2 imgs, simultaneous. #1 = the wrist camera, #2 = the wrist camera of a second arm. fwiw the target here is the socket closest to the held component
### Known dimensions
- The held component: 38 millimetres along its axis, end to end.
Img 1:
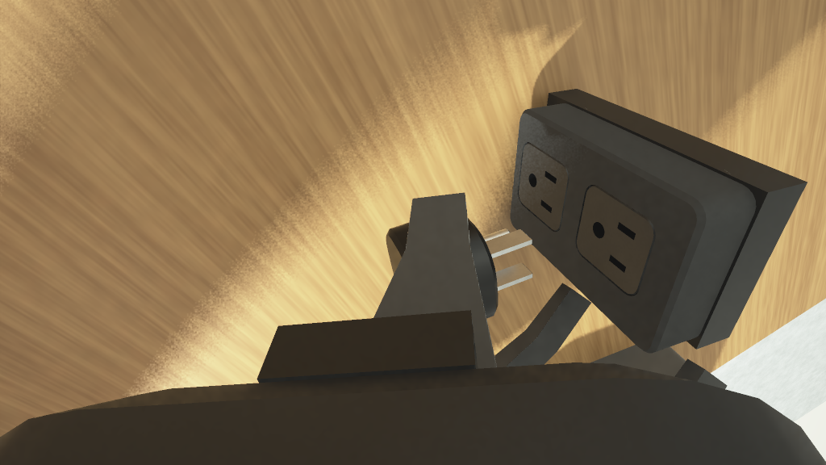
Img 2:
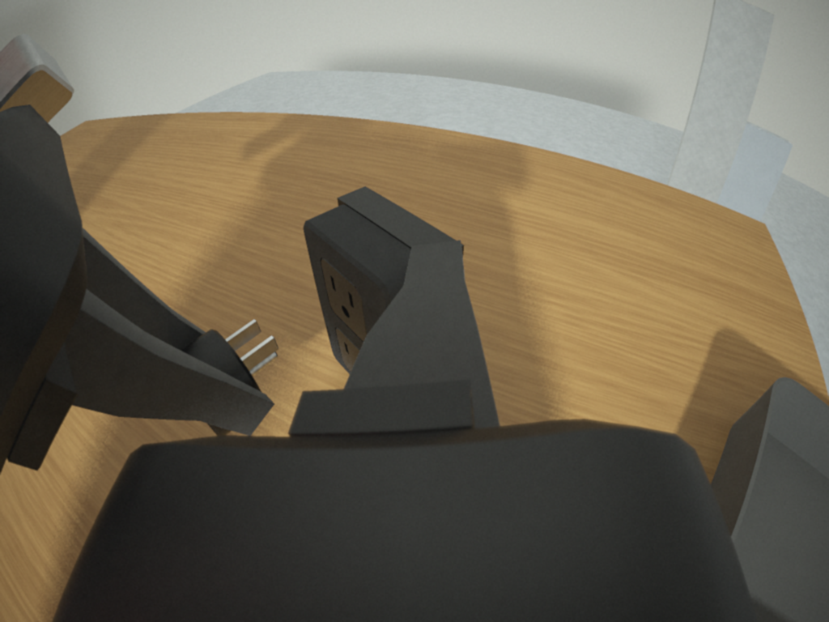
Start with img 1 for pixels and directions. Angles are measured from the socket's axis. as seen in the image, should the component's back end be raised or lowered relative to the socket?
it should be raised.
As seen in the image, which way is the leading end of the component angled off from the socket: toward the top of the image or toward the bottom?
top
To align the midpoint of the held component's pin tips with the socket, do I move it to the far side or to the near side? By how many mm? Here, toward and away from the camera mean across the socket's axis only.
near side, 0.2 mm
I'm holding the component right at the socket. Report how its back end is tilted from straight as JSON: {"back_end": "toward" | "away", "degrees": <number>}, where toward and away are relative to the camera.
{"back_end": "away", "degrees": 4.8}
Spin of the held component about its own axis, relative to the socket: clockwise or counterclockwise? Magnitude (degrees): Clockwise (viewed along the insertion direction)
counterclockwise, 1.8°
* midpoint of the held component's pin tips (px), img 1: [518, 244]
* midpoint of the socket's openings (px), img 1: [610, 239]
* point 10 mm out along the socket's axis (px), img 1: [584, 246]
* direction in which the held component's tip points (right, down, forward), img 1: [0.93, -0.31, 0.19]
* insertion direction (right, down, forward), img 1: [0.94, -0.21, 0.27]
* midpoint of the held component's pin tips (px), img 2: [270, 342]
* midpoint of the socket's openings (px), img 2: [343, 301]
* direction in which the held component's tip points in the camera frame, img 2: [0.66, -0.54, 0.52]
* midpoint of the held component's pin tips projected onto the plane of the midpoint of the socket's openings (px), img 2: [339, 302]
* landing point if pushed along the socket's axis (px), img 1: [605, 222]
